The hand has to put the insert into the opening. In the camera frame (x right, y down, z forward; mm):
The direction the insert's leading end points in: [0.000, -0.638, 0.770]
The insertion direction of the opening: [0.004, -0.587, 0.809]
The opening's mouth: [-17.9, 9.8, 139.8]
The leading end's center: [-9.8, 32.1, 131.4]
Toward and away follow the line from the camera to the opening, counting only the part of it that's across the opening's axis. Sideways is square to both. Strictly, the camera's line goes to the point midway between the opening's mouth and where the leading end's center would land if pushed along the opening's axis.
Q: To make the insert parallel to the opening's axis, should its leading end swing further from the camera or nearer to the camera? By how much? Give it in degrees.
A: Further, 4°
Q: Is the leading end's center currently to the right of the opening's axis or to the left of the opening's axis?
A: Right
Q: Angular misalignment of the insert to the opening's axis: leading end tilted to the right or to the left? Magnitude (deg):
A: Left, 1°
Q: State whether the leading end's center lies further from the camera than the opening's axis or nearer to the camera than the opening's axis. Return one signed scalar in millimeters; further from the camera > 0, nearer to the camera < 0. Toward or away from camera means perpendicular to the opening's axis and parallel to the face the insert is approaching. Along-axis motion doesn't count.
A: 12
